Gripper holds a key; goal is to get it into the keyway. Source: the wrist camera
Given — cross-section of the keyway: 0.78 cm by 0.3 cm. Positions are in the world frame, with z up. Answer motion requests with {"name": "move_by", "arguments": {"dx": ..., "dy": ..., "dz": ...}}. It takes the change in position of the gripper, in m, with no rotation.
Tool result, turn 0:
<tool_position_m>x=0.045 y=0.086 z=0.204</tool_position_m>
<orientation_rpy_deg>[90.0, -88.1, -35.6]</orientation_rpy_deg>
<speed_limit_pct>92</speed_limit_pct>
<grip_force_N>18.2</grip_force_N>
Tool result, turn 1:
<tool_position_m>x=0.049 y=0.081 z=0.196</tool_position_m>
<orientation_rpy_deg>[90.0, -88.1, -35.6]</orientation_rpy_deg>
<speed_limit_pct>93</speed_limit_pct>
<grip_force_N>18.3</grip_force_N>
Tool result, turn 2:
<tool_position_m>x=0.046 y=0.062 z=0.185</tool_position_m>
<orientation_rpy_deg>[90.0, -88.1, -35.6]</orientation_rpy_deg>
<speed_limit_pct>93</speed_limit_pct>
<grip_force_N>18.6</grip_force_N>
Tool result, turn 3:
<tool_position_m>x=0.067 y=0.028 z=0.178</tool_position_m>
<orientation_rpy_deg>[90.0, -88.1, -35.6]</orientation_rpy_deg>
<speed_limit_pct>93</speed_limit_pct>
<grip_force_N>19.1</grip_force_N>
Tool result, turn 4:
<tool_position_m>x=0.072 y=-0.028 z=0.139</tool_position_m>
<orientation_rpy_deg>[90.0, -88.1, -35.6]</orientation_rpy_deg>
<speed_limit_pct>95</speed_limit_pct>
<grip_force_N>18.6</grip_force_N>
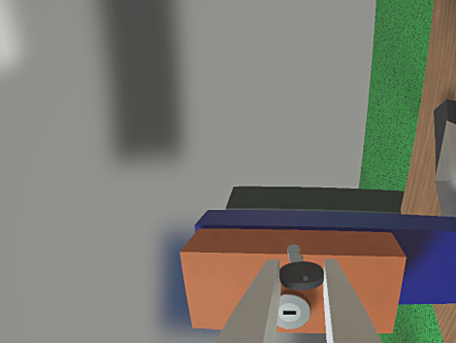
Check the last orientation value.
[90.0, -88.1, -35.6]
